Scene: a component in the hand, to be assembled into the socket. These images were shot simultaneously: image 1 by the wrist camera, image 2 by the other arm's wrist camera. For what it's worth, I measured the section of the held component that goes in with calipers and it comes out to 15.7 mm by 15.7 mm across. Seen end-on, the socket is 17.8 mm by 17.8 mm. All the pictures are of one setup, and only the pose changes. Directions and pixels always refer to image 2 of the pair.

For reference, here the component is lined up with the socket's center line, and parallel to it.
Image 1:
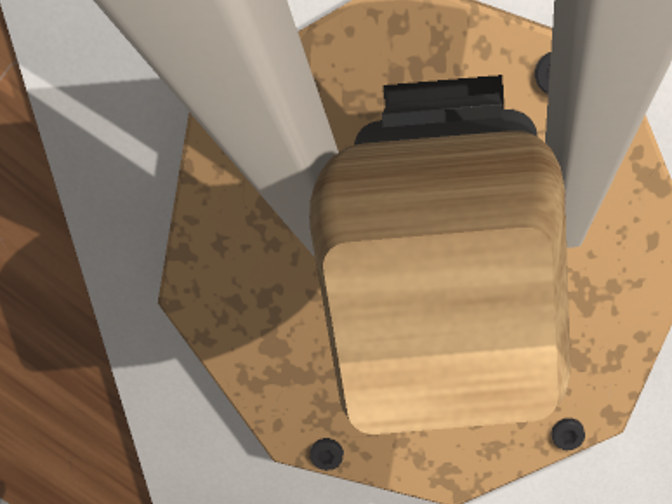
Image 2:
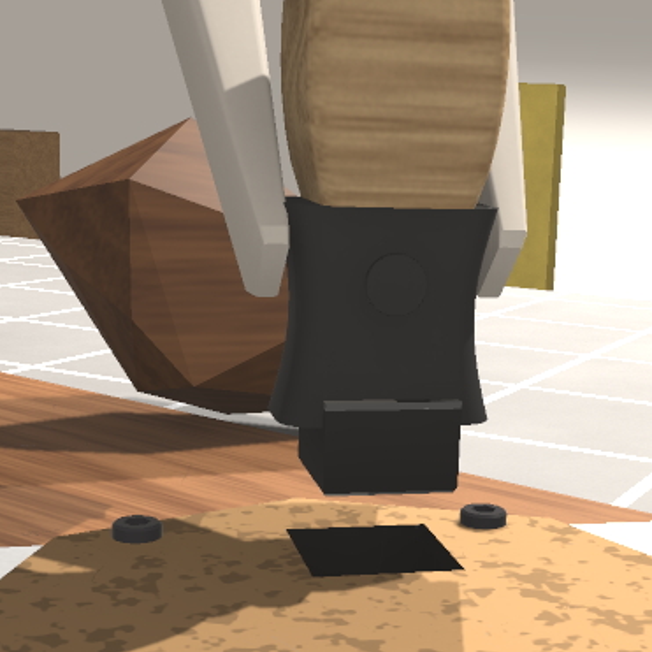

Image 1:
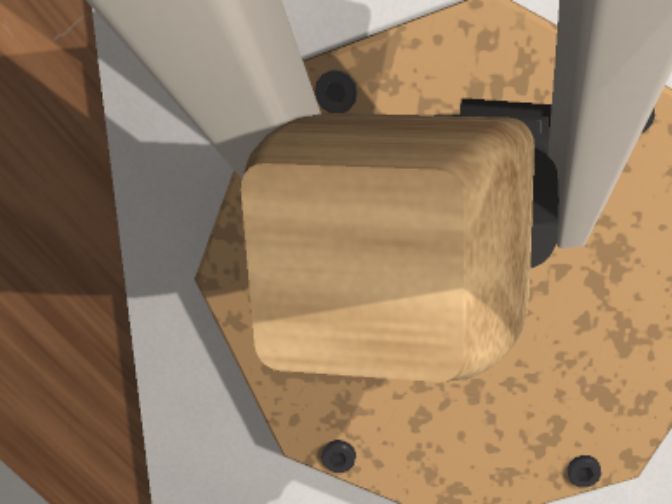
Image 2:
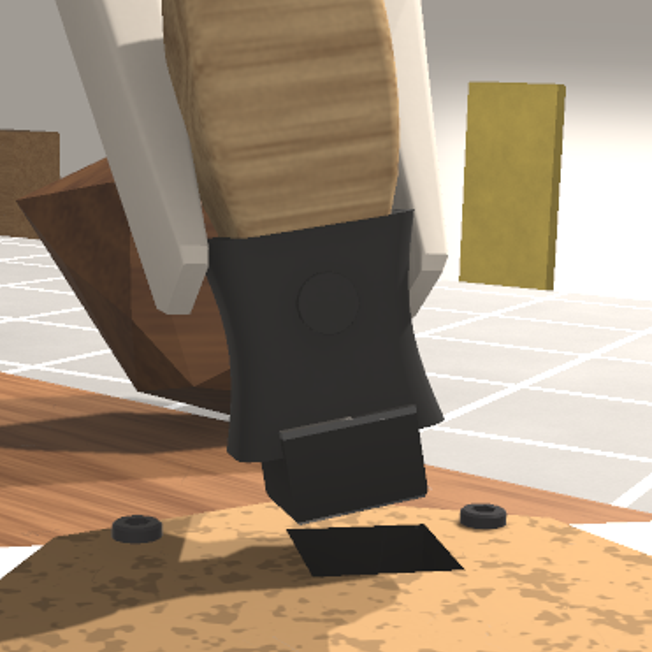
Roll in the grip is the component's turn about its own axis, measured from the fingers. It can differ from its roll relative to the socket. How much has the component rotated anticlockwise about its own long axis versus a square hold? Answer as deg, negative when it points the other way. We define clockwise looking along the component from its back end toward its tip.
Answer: -5.5
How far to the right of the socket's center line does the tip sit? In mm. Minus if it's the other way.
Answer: -3.4
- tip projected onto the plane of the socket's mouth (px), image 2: (343, 550)

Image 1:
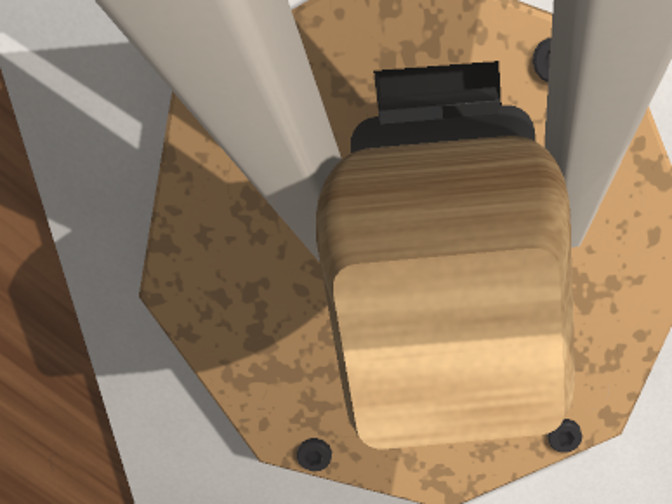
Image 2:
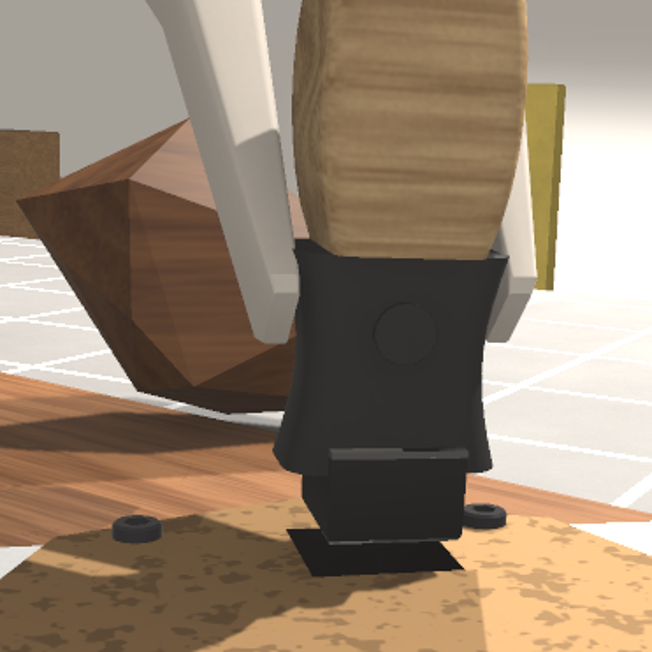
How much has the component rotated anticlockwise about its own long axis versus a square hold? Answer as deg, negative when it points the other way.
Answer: 0.0
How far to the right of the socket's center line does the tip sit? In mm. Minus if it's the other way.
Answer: 0.6
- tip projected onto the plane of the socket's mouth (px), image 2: (377, 553)

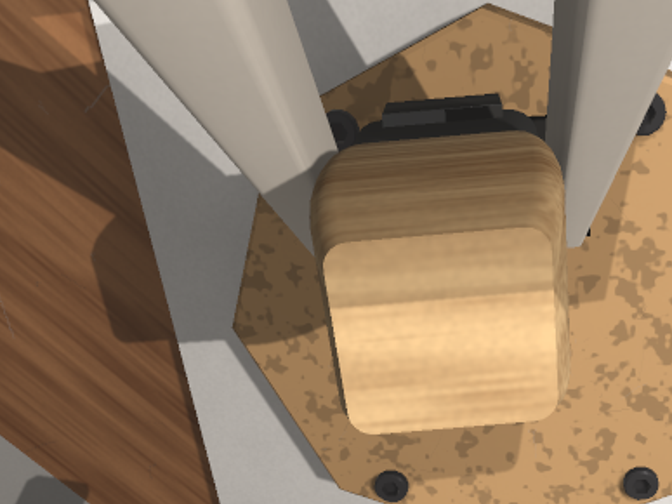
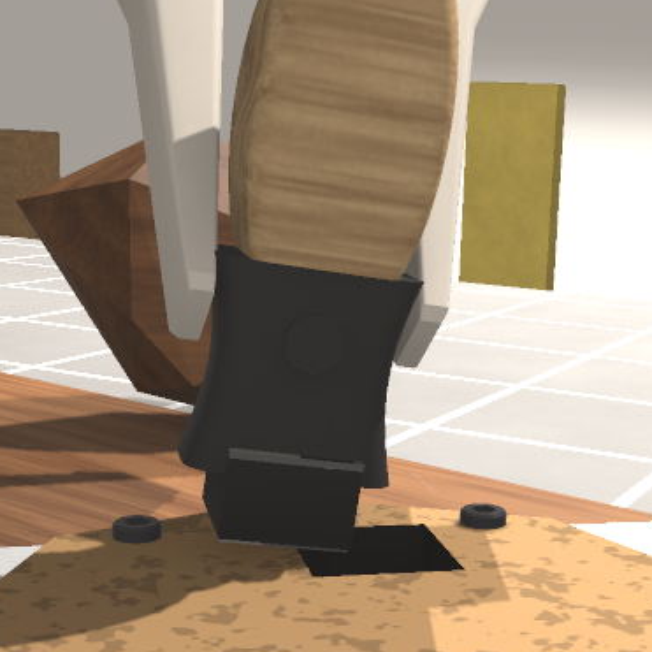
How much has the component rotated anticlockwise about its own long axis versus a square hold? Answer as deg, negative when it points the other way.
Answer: 0.0
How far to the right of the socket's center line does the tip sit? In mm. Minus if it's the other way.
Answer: -11.9
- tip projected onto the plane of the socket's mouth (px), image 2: (272, 540)
